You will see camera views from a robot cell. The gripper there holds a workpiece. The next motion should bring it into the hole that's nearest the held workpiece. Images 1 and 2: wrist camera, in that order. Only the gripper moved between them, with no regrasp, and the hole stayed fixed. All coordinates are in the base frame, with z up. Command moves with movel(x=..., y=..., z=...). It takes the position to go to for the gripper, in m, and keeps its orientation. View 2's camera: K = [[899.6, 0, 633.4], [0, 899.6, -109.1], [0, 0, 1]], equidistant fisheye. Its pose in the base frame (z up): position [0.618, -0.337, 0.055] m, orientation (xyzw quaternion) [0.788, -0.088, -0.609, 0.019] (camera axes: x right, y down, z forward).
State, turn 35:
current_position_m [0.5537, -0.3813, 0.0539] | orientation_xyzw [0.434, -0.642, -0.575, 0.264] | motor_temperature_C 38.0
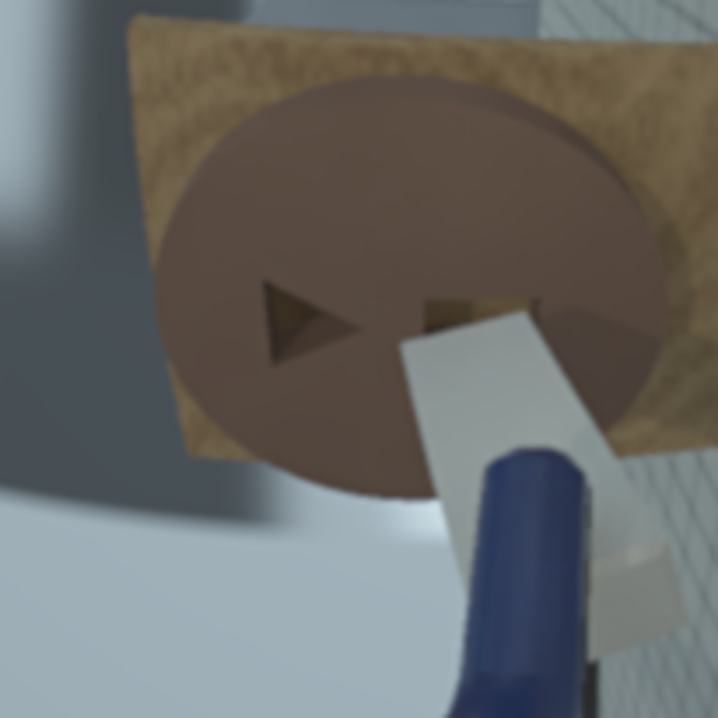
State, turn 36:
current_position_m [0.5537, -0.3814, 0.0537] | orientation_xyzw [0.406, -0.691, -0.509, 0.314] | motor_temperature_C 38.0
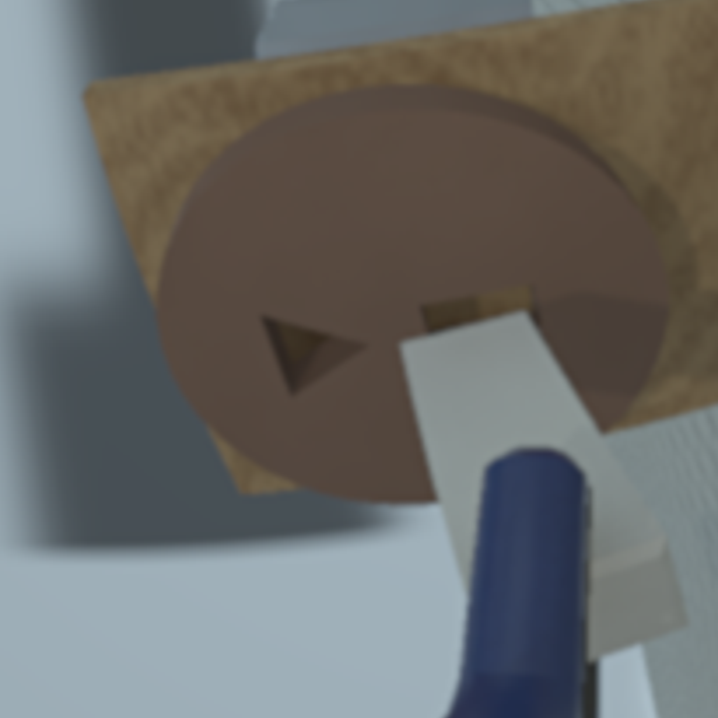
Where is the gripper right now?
[0.5537, -0.3814, 0.0537]

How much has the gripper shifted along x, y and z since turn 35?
[0.0000, -0.0001, -0.0002]

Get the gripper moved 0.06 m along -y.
movel(x=0.5537, y=-0.4414, z=0.0537)
